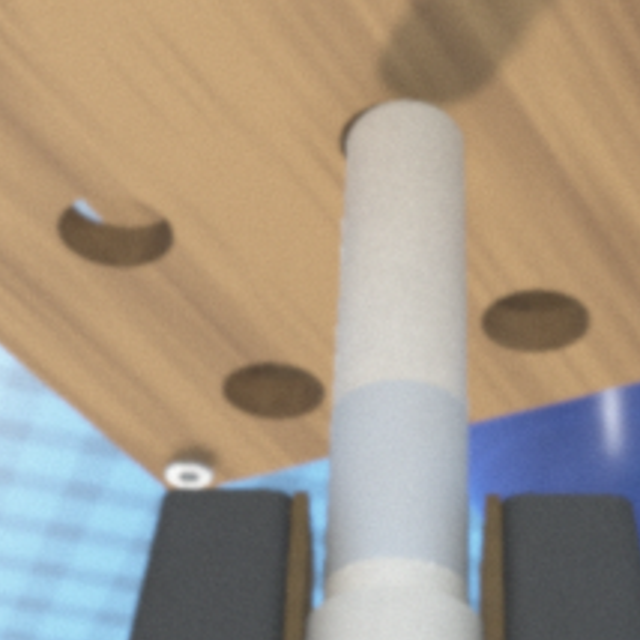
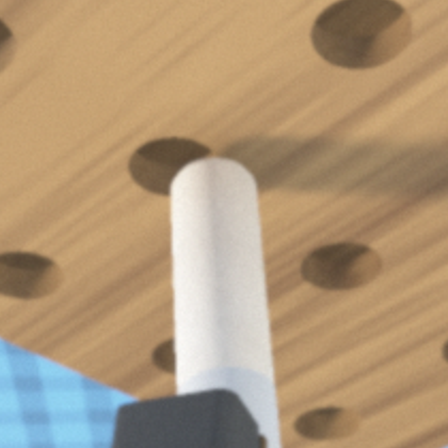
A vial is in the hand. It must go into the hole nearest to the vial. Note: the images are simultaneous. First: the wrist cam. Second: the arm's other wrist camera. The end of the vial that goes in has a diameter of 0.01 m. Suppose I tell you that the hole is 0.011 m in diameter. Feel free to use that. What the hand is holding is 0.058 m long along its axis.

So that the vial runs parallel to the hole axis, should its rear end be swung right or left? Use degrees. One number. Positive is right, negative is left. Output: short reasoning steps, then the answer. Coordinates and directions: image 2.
Tip at (213, 183)
20 mm back along its center line: (222, 324)
If it were straight, that would be at (215, 325)
The difference has a component of 6.2 px right
At about 9.26 px/mm, that's 6.2 / 9.26 = 0.7 mm
Its rear end leans asin(0.7 / 20) = 2° that way, so its tip points left
Answer: -2

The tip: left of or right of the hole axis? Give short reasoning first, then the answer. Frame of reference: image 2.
Tip at (213, 183), hole at (173, 167)
Gap along the axis ≈ 3.6 mm
Pushed straight in, it lands at (212, 160)
Its miss has a component of 39.1 px right
Scale that way ≈ 8.32 px/mm
Offset = 39.1 / 8.32 = 4.7 mm
Answer: right

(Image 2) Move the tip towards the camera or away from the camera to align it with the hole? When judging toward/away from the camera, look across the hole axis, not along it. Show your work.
Image 2: tip at (213, 183), hole at (173, 167)
Image 1: tip at (406, 137), hole at (401, 143)
Let g be the gap along the axis, d the offset away from image 2's camera, and s the offset to the right in image 2
s ≈ 4.7 mm
In image 2 it looks 1.8 mm out along the axis: 0.76 g + 0.65 d - 0.01 s = 1.8
In image 1 it looks 0.4 mm across the axis (right is positive): 0.94 d + 0.34 s = 0.4
Solving: g = 3.5 mm, d = -1.3 mm
Answer: away
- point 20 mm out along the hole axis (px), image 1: (396, 329)
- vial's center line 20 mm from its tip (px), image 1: (402, 326)
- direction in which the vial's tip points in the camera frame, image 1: [0.02, -0.73, 0.69]
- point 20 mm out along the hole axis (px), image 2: (172, 304)
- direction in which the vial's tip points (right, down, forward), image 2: [-0.06, -0.76, 0.64]
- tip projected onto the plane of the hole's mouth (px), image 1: (407, 106)

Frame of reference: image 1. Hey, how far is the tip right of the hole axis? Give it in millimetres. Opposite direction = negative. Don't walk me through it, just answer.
0.4
